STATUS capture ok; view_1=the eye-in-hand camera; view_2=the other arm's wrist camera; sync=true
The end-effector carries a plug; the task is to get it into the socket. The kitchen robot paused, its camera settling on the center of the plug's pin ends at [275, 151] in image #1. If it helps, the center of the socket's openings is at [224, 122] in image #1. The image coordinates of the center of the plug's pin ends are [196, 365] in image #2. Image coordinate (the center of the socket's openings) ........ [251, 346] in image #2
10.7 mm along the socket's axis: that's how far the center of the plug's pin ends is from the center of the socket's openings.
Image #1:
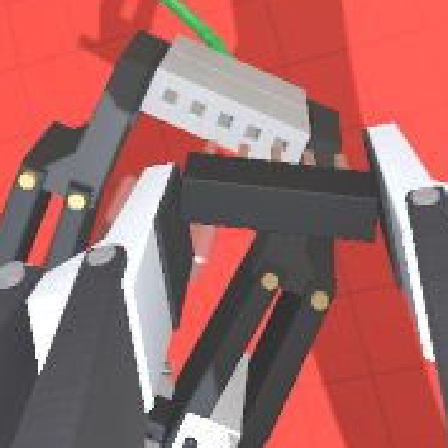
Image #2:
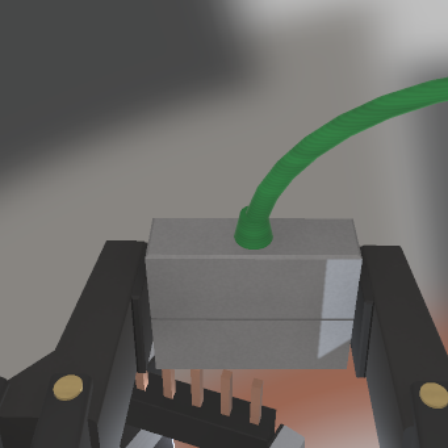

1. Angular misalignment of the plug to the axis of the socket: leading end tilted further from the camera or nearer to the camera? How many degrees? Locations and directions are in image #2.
2° nearer
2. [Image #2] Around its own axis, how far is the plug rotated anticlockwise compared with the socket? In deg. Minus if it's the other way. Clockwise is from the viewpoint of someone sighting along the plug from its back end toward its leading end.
17
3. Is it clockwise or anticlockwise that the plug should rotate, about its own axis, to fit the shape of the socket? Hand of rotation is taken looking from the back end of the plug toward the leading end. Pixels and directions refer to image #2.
clockwise
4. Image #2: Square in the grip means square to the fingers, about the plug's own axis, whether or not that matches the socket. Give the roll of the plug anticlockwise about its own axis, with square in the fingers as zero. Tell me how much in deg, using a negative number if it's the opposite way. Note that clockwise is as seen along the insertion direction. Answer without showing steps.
-17
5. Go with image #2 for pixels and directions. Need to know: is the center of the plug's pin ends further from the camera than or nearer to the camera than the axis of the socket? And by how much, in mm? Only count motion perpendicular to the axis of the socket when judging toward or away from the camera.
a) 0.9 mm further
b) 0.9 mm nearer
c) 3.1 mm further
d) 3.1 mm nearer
c
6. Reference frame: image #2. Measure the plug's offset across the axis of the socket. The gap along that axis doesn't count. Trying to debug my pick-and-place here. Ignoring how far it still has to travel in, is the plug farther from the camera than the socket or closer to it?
Farther
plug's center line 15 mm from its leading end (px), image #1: [276, 179]
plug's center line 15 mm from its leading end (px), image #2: [197, 400]
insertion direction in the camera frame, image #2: [0.01, -0.86, -0.51]
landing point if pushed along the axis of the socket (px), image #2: [195, 337]
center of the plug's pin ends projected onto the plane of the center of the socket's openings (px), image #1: [275, 134]
